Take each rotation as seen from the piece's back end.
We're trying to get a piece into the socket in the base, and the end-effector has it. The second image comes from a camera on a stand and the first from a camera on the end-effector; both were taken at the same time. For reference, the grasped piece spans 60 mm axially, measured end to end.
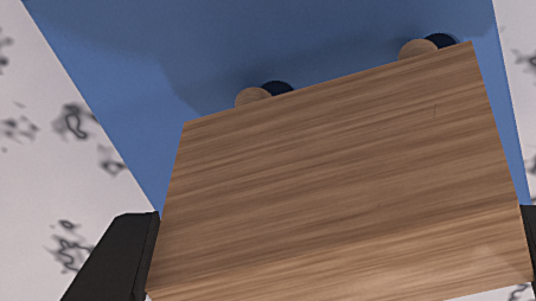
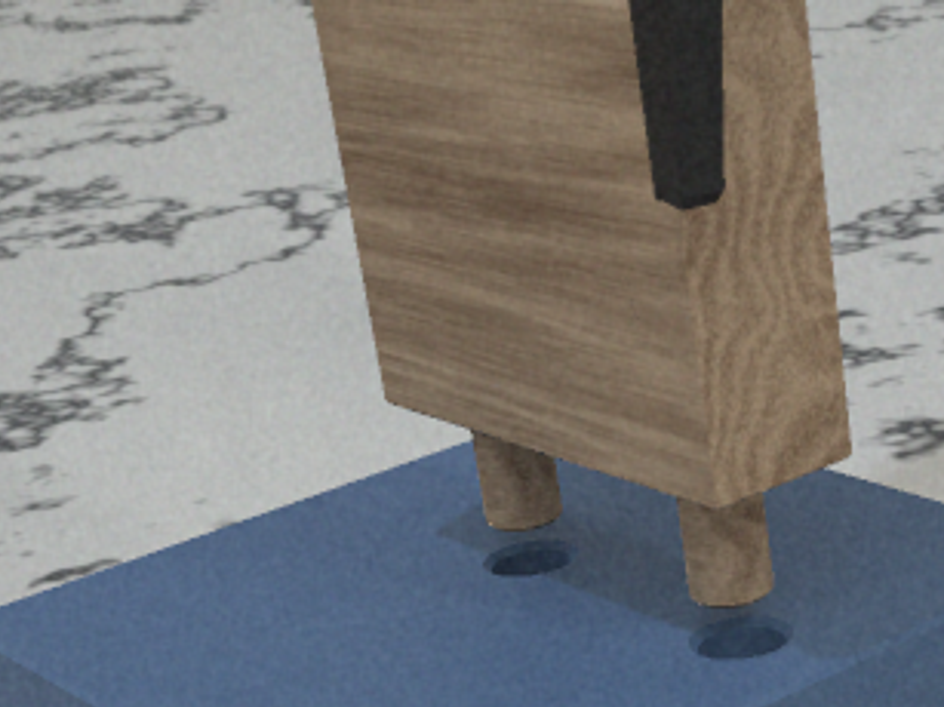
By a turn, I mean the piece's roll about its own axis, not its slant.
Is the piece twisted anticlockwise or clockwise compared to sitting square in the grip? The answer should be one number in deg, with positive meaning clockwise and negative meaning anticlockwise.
-17
